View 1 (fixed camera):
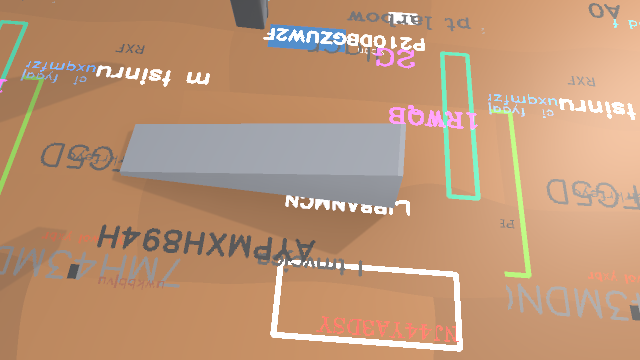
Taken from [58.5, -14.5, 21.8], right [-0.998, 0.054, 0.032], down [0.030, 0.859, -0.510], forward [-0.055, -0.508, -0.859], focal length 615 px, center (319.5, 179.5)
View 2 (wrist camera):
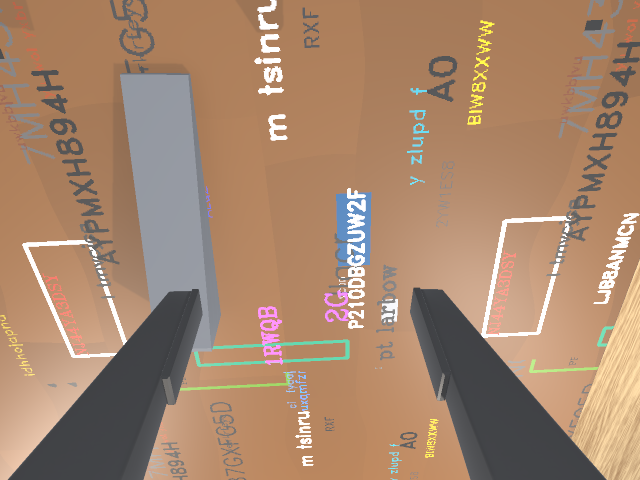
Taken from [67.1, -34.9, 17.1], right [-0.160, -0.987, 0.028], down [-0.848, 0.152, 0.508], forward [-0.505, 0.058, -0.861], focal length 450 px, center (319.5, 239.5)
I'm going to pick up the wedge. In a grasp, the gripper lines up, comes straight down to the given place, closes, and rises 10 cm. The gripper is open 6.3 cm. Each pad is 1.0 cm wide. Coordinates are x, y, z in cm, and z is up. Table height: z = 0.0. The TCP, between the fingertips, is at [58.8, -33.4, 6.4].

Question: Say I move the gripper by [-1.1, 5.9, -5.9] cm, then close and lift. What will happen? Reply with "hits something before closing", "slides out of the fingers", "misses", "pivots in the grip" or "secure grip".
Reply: secure grip

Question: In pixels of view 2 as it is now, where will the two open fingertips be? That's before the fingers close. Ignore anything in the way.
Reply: [102, 255] and [249, 254]

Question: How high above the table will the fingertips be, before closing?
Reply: 0.5 cm
